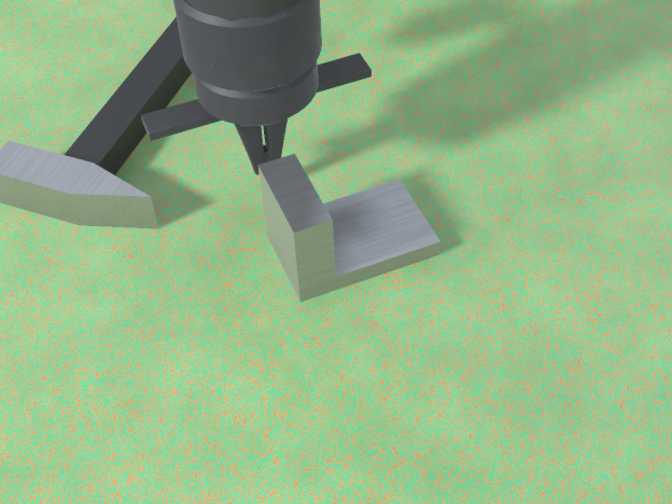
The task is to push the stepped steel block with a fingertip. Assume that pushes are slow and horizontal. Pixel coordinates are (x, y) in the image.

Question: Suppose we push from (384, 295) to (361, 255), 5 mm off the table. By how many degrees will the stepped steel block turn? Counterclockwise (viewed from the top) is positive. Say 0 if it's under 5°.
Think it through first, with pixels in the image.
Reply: In the image, it goes mostly up.
The center of mass is at (325, 229). Projected to the push's height, it's at (326, 247).
The push's line passes right of the center of mass.
Pushing up, right of the center of mass, turns it counterclockwise.
Answer: 9
